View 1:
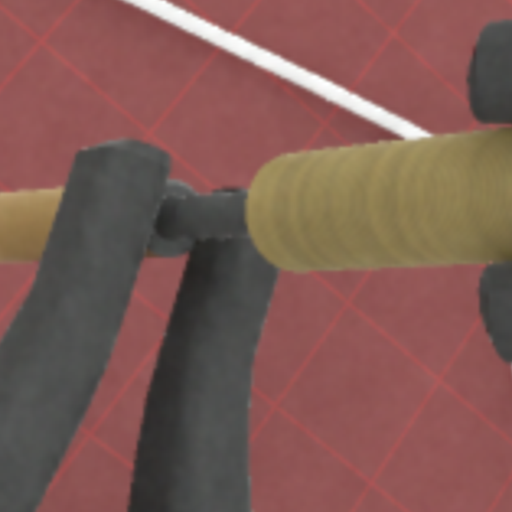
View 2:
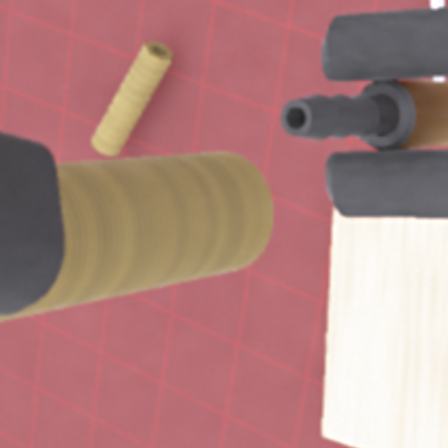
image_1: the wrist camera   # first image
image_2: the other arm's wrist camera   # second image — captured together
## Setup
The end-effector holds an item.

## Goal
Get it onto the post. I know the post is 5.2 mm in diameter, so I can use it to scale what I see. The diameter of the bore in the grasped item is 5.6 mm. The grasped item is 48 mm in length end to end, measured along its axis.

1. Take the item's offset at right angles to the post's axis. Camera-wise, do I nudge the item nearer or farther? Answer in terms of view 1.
farther
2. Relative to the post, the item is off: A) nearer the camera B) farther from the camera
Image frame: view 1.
A
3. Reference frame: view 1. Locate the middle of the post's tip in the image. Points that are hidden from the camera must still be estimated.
(269, 212)
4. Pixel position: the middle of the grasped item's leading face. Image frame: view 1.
(295, 212)
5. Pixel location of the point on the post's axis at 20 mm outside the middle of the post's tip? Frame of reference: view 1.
(387, 205)
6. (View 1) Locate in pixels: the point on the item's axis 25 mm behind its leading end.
(468, 198)
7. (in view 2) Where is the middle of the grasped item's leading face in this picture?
(226, 211)
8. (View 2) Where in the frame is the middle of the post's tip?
(296, 117)
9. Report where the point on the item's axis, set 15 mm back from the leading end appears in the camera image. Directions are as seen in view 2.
(112, 227)
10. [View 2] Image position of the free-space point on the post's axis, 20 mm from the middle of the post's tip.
(176, 121)
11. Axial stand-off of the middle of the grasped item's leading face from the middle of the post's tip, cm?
1.80 cm
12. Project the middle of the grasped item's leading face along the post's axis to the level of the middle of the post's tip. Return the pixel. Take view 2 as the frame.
(329, 196)
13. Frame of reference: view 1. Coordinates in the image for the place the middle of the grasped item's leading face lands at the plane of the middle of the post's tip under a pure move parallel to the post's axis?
(191, 218)
